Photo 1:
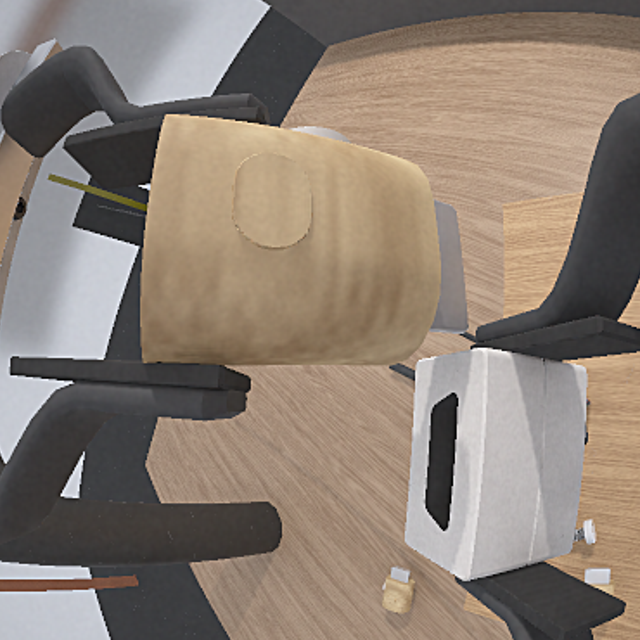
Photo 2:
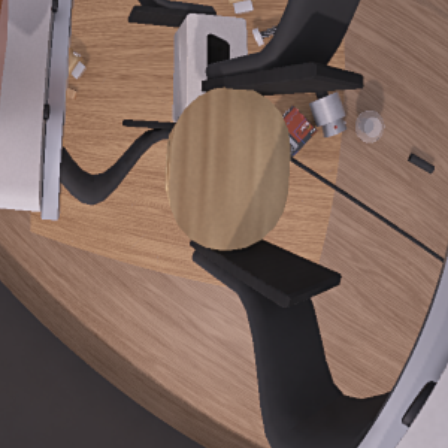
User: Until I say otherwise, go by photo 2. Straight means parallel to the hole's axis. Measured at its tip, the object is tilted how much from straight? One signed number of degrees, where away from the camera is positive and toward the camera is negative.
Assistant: +7°
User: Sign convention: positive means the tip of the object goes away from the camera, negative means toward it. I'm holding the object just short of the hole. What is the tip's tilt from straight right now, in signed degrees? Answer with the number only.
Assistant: 7
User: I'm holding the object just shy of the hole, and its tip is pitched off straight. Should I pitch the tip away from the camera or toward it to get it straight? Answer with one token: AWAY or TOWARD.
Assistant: TOWARD
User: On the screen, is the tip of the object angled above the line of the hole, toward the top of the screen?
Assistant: No
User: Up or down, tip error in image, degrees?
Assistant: Down 6°
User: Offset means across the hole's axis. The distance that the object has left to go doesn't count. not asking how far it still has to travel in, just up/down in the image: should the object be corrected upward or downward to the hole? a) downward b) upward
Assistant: b
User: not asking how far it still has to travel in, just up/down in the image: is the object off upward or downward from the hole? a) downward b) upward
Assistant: a
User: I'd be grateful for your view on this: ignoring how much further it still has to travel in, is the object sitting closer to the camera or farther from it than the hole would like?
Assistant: closer
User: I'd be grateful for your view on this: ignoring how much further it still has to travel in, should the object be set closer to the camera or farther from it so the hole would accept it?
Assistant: farther
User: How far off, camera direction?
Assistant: 8.4 mm too close to the camera.
